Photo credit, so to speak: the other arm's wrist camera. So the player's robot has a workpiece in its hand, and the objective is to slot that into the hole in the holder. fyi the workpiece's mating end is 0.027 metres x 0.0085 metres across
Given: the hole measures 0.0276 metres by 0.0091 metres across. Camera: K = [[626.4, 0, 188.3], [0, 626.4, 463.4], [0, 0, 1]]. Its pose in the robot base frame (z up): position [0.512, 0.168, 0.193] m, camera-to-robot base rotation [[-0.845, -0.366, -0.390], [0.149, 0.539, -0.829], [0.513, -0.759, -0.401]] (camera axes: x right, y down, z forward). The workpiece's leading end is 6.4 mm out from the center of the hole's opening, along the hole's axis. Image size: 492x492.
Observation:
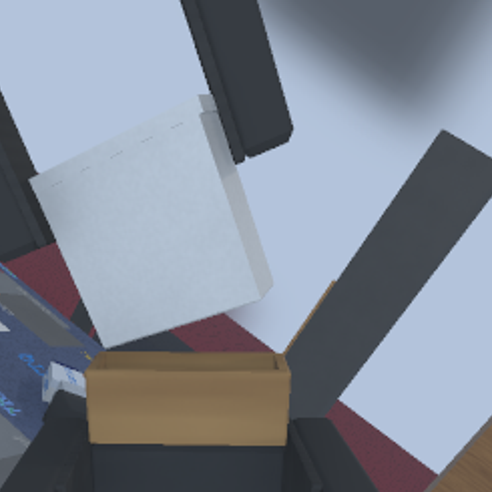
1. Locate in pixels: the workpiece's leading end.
[187, 318]
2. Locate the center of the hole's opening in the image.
[188, 361]
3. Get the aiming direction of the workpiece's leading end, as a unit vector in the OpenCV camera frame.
[0.36, 0.85, 0.38]
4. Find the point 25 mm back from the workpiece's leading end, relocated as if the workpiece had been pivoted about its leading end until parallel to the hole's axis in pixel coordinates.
[187, 137]
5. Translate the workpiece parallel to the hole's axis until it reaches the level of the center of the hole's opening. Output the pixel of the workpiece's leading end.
[187, 358]
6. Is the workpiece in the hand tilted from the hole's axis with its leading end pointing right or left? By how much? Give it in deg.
Right, 21°
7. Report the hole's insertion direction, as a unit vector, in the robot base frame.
[-0.49, 0.15, -0.86]
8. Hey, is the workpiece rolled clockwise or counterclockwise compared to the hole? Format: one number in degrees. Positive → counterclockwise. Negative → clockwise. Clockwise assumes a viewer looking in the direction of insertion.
-18
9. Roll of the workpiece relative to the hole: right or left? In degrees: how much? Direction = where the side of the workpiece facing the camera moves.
Left, 18°
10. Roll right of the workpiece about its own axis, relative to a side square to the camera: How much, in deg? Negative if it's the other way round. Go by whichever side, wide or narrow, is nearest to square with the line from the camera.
-24
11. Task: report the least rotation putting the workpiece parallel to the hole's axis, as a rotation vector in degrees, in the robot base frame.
[-5, -21, -1]
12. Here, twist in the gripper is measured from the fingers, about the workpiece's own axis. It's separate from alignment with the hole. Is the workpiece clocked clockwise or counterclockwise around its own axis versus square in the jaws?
Clockwise
